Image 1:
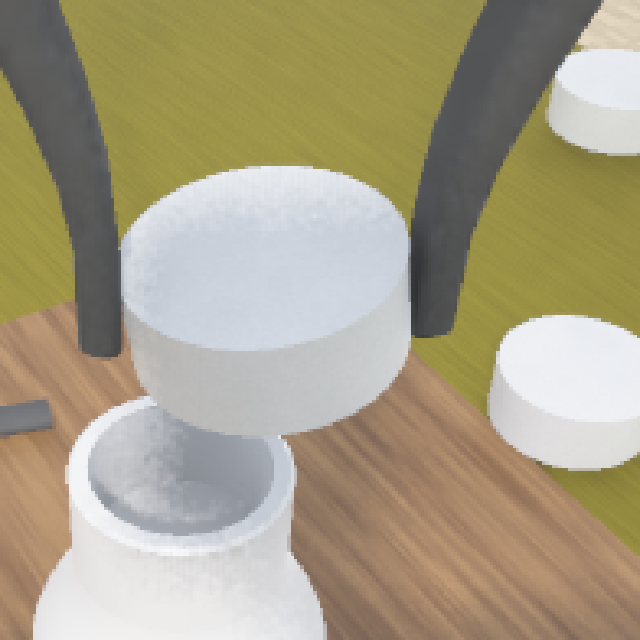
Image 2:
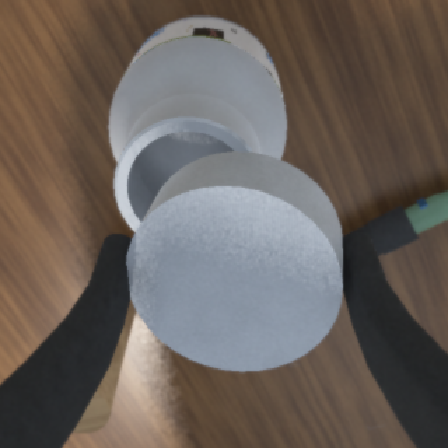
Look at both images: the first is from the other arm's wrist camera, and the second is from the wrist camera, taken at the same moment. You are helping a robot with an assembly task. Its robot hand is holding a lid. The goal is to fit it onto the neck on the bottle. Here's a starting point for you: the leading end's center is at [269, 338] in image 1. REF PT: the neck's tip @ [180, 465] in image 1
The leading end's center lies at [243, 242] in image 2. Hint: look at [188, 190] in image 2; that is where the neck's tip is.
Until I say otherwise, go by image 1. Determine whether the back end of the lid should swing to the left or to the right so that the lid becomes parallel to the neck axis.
Right

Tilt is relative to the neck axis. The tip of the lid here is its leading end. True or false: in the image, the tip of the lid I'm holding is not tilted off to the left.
True

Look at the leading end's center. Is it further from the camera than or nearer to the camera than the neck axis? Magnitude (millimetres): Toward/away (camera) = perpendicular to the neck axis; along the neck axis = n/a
1.6 mm further

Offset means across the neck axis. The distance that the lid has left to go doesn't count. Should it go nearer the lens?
Yes

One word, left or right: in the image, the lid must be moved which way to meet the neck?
left

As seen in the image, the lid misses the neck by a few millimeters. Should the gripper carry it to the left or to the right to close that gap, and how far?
To the left, 12.7 mm

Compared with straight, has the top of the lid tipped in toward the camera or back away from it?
It has tipped 2 degrees in toward the camera.

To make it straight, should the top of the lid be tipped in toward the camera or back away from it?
It should be tipped 2 degrees back away from the camera.
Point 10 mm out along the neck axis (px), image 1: [181, 420]
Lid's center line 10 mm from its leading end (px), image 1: [264, 286]
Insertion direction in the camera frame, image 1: [0.01, 0.72, 0.69]
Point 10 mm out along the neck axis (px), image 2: [186, 208]
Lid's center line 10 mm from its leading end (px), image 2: [236, 268]
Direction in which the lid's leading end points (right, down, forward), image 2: [0.16, -0.47, 0.87]
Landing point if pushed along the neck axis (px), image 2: [241, 191]
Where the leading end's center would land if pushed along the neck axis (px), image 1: [260, 462]
